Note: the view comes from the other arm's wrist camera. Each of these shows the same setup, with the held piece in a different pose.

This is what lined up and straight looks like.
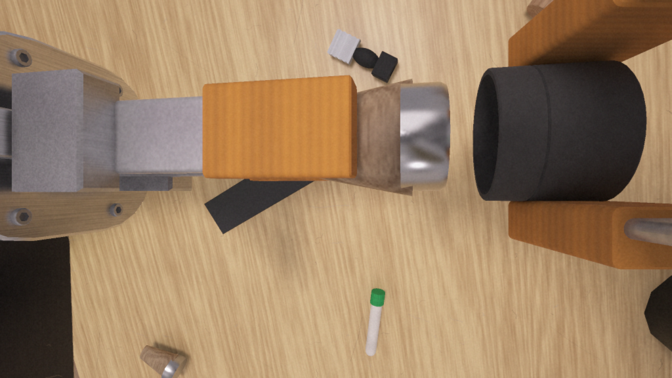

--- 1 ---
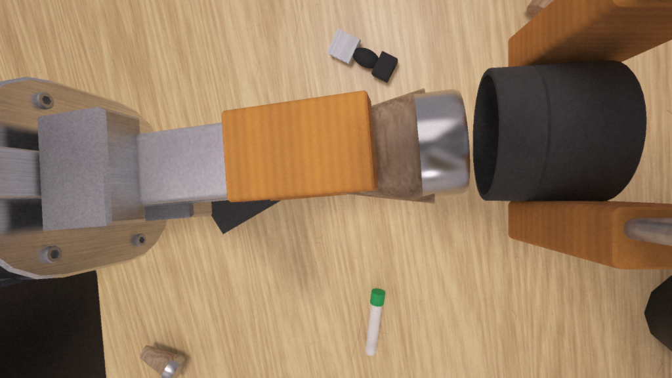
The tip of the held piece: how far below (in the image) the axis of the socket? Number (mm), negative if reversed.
1.6
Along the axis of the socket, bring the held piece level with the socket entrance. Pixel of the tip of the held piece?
x=482, y=142
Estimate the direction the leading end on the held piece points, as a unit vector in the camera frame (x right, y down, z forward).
[0.97, -0.09, -0.21]
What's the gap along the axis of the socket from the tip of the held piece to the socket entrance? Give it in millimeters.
5.5 mm

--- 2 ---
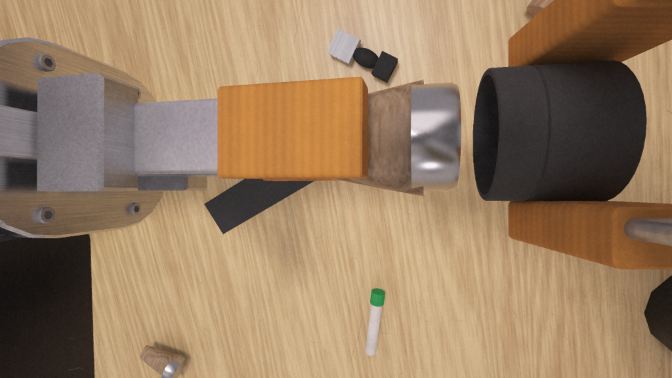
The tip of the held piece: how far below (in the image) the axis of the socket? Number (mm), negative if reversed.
0.2
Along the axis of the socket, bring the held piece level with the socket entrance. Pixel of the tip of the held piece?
x=483, y=136
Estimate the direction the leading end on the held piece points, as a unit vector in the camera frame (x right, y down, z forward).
[0.97, 0.00, -0.23]
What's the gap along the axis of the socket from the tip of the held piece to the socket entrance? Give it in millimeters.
7.0 mm
